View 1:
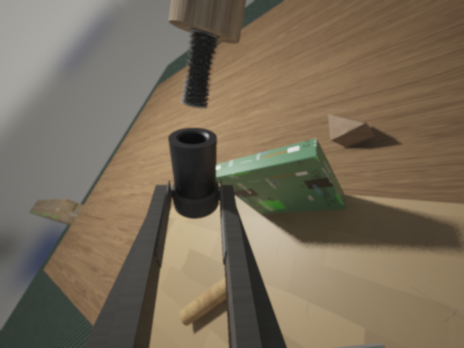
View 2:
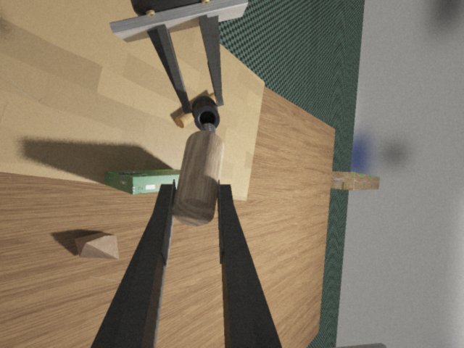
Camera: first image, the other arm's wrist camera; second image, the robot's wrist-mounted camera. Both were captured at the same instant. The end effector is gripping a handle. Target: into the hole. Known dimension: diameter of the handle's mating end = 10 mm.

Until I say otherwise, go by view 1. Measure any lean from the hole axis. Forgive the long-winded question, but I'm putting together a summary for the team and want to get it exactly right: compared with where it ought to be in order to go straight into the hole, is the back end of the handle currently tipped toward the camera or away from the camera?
Away

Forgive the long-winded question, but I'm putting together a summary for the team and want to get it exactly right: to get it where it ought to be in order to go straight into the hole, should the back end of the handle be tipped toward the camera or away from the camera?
Toward
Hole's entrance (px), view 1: (192, 136)
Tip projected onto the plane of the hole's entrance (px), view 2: (207, 125)
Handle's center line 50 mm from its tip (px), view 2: (199, 180)
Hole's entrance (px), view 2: (207, 119)
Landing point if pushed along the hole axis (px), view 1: (195, 132)

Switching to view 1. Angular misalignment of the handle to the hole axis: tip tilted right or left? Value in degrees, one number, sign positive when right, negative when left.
-12

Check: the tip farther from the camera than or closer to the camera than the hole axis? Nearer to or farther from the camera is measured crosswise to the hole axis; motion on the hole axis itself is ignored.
Farther

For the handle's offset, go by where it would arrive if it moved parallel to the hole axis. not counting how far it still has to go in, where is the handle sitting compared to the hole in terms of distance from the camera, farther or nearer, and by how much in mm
farther, 4.0 mm
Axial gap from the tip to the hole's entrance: 10.4 mm
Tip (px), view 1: (194, 105)
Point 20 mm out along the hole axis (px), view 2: (209, 127)
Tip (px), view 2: (208, 129)
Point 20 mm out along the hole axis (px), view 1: (189, 78)

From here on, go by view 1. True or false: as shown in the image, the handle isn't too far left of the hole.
True

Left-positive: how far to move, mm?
1.1 mm
